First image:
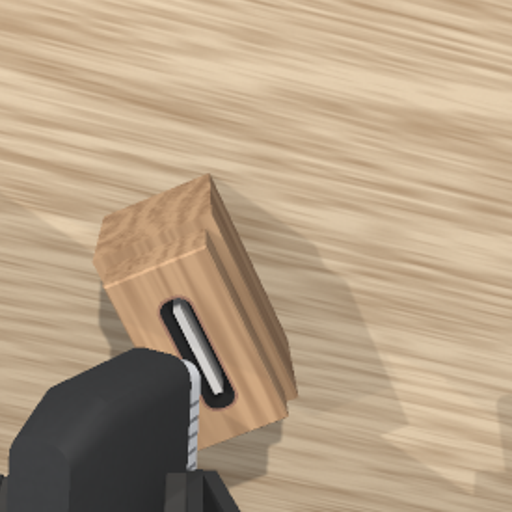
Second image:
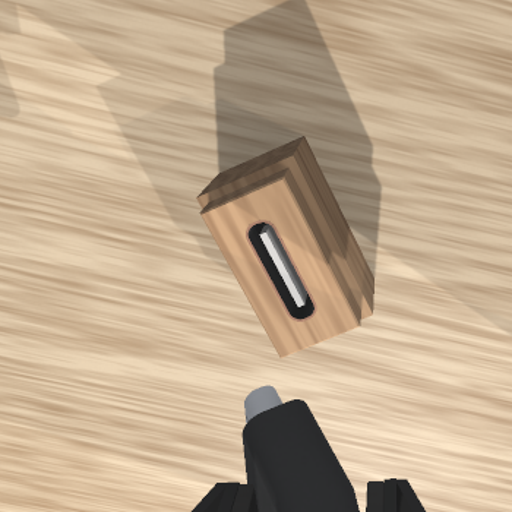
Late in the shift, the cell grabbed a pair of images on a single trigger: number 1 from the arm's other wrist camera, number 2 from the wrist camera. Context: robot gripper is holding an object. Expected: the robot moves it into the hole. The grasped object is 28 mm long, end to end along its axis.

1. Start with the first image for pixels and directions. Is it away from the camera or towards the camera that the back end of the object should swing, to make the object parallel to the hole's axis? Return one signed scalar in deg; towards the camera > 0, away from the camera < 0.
-16

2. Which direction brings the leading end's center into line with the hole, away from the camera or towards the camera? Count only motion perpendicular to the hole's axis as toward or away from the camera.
Away

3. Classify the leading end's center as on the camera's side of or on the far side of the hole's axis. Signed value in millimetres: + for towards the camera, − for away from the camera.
11.4

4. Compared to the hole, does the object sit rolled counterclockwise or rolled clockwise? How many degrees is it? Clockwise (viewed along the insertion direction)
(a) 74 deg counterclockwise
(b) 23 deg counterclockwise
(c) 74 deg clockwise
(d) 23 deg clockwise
d
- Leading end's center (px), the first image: (180, 449)
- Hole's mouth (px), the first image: (198, 354)
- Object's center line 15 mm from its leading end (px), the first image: (112, 499)
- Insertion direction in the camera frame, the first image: [-0.01, -0.26, 0.97]
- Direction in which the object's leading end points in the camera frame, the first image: [0.49, 0.02, 0.87]
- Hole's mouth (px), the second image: (281, 272)
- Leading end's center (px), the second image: (262, 435)
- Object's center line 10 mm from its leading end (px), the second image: (286, 486)
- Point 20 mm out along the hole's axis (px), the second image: (264, 318)
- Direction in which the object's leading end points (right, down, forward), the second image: [-0.51, -0.46, 0.73]
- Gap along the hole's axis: 37.3 mm
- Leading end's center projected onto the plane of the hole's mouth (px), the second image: (295, 320)
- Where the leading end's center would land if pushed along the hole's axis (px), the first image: (184, 296)

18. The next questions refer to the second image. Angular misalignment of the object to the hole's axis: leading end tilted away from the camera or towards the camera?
Towards

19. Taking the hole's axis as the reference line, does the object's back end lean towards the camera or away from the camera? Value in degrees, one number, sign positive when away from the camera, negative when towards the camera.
5

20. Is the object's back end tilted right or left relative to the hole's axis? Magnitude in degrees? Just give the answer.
Right, 34 deg

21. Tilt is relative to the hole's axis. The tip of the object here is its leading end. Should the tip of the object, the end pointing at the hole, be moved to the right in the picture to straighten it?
Yes
